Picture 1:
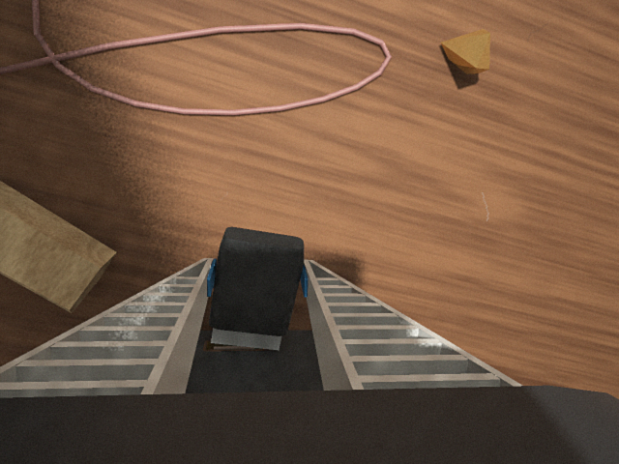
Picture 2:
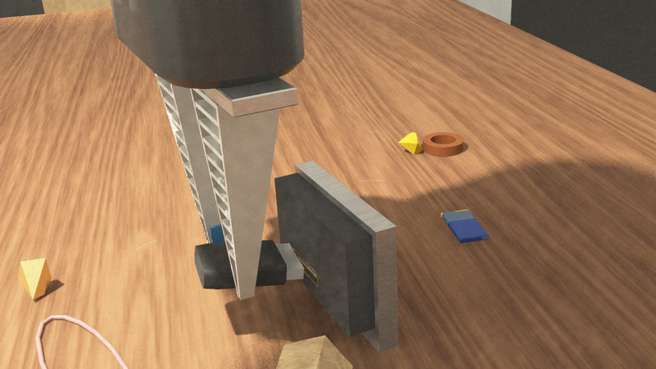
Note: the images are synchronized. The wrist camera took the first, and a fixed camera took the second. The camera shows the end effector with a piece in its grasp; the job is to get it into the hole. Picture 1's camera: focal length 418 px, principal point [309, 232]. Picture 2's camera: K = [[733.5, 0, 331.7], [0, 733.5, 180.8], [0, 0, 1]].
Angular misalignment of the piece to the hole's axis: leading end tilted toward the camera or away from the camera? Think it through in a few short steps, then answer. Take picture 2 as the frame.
Leading end at [296, 260]
30 mm back along its center line: [231, 264]
If it were straight, that would be at [234, 278]
The difference has a component of 0.5 px away from the camera
At about 0.53 px/mm, that's 0.5 / 0.53 = 0.9 mm
Its rear end leans asin(0.9 / 30) = 2° that way, so its leading end points toward the camera
=> Toward
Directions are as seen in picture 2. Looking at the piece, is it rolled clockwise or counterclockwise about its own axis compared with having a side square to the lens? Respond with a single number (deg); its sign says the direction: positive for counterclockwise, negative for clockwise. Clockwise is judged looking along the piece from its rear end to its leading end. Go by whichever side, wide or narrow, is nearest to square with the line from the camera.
-28
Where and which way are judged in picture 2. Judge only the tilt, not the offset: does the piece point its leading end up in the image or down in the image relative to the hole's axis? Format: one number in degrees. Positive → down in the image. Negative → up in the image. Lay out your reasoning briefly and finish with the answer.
Leading end at [296, 260]
30 mm back along its center line: [231, 264]
If it were straight, that would be at [234, 278]
The difference has a component of 14.4 px up in the image
At about 2.26 px/mm, that's 14.4 / 2.26 = 6.4 mm
Its rear end leans asin(6.4 / 30) = 12° that way, so its leading end points down in the image
=> +12
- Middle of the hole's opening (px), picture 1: [240, 345]
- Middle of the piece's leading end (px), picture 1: [245, 342]
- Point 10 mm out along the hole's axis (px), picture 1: [240, 322]
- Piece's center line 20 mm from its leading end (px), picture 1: [253, 298]
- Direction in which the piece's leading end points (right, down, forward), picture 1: [-0.21, 0.89, 0.40]
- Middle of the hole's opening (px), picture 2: [305, 267]
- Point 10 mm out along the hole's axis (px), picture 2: [285, 273]
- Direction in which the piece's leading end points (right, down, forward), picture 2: [0.94, -0.02, 0.33]
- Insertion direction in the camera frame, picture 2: [0.90, -0.23, 0.38]
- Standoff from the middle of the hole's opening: 3.3 mm
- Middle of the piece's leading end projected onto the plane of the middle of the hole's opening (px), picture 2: [303, 258]
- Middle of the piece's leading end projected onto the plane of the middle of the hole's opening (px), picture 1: [245, 350]
